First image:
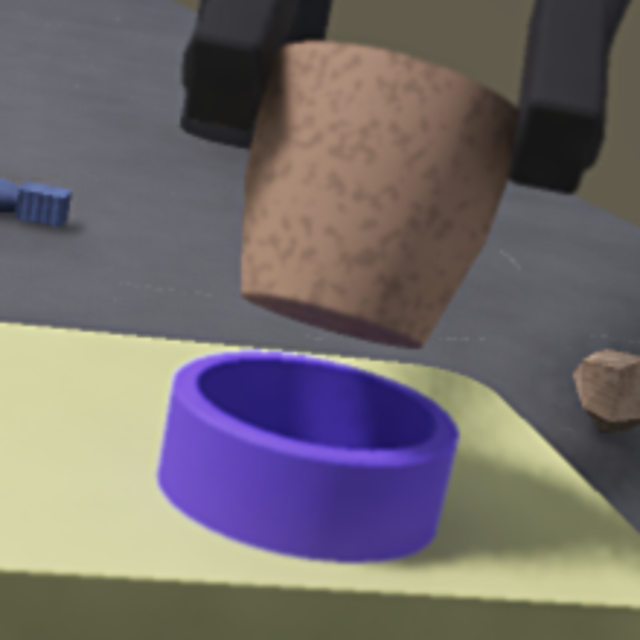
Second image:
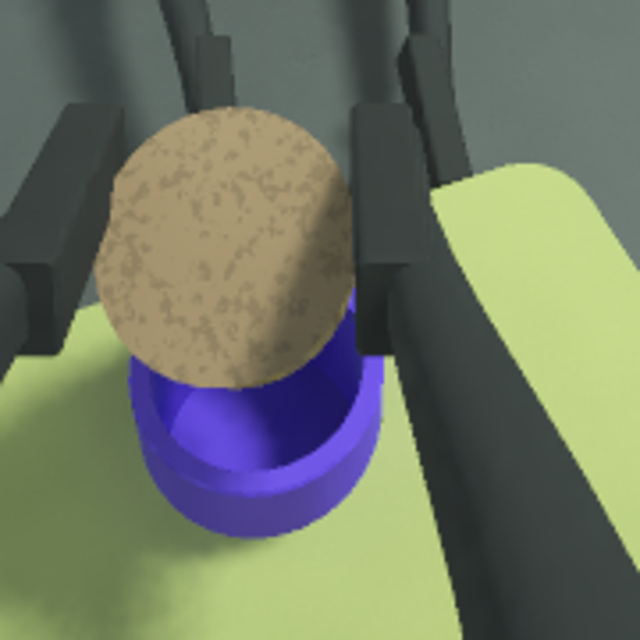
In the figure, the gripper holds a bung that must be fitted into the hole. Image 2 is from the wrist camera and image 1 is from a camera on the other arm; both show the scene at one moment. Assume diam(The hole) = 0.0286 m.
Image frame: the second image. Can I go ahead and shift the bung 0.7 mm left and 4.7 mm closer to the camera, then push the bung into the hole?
No. Swing the bung's upper end 7 deg right and 22 deg farther from the camera, pivoting on its leading end. Then make that move, and guide it straight in.

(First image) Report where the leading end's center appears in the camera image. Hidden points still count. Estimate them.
(331, 321)

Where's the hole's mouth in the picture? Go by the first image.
(316, 401)

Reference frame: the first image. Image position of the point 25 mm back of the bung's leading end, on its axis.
(394, 106)

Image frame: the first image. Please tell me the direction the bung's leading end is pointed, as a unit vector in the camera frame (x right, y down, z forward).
[-0.29, 0.96, -0.04]

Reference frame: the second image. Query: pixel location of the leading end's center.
(255, 277)

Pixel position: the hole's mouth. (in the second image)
(256, 357)

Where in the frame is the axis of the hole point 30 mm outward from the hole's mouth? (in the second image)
(246, 224)

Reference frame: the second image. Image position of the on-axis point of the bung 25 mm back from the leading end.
(226, 240)

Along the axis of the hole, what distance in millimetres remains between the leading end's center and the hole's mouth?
11.2 mm

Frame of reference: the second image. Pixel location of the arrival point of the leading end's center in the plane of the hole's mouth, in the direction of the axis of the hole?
(259, 323)

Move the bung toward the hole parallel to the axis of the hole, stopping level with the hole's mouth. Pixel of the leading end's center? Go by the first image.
(311, 414)

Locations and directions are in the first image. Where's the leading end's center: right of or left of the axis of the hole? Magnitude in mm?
left, 0.2 mm

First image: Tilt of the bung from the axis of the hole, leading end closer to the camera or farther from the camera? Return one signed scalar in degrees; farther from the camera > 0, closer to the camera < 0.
-23

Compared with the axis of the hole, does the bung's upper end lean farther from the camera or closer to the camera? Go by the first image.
farther
